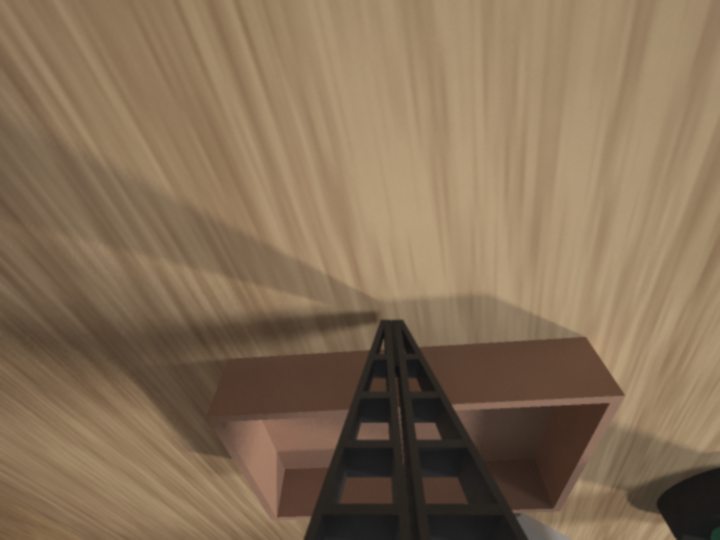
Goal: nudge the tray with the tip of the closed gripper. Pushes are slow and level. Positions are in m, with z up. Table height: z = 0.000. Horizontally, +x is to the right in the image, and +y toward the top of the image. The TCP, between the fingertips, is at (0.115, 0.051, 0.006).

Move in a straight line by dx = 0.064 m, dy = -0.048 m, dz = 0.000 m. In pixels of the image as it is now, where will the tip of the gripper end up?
(524, 399)

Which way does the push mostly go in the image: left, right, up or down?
right

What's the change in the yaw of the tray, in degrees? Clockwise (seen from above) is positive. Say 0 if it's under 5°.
23

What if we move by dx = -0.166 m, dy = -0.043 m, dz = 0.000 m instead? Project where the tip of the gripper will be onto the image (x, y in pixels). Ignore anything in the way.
(26, 389)
